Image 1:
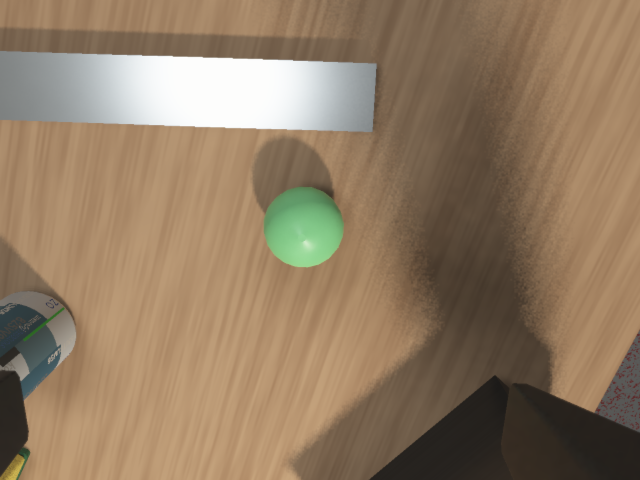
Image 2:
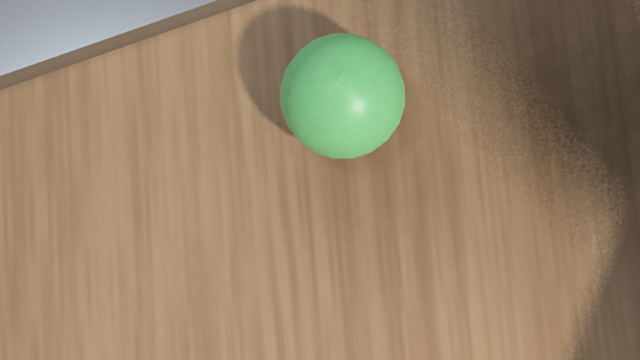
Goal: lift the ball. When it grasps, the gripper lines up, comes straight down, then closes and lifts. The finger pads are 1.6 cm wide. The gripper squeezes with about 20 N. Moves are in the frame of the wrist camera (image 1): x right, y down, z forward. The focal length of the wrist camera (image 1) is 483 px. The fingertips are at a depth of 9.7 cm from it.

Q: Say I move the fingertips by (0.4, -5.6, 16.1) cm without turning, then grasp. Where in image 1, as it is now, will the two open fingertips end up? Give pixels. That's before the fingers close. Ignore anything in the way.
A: (215, 197) and (397, 202)

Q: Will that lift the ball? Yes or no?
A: No
